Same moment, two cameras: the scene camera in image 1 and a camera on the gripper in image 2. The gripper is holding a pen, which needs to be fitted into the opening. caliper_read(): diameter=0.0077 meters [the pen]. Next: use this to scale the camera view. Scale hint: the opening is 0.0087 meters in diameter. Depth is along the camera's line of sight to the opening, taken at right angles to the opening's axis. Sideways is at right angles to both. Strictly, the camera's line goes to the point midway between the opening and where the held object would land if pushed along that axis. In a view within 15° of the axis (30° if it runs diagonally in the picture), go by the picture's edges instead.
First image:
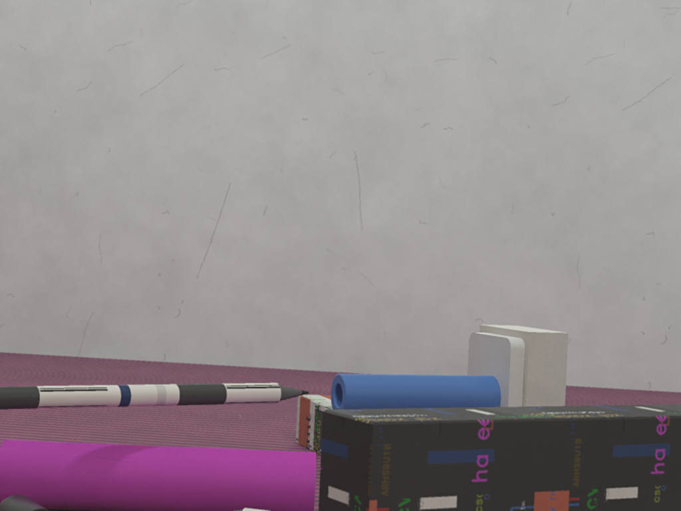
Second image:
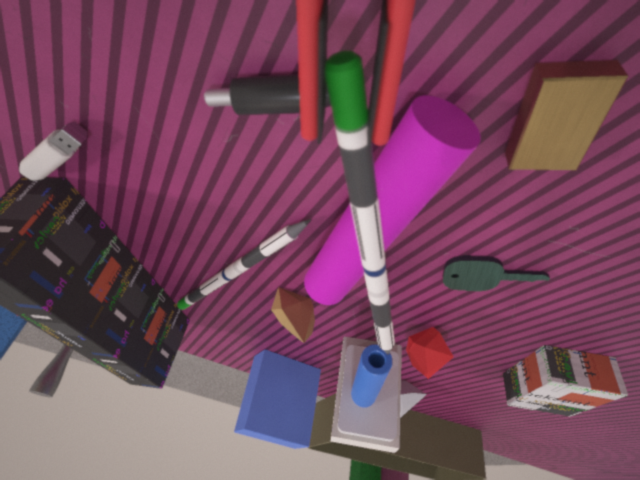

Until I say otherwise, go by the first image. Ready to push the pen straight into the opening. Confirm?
No. Swing the pen's back end 12.3° to the far side, pivoting on its leading end. Shift the pen 1 mm toward the bottom of the picture and 4 mm to the near side. Then slide it straight in.
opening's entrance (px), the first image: (338, 395)
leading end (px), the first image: (308, 392)
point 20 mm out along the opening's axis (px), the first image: (288, 395)
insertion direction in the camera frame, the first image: [0.93, 0.04, 0.36]
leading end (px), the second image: (388, 354)
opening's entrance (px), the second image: (376, 359)
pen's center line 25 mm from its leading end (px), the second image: (384, 332)
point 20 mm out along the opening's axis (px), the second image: (382, 344)
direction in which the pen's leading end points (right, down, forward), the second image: [0.20, 0.62, 0.75]
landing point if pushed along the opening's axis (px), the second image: (384, 361)
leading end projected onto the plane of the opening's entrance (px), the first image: (334, 392)

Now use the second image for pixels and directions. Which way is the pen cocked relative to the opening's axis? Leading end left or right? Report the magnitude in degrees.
right, 11.8°
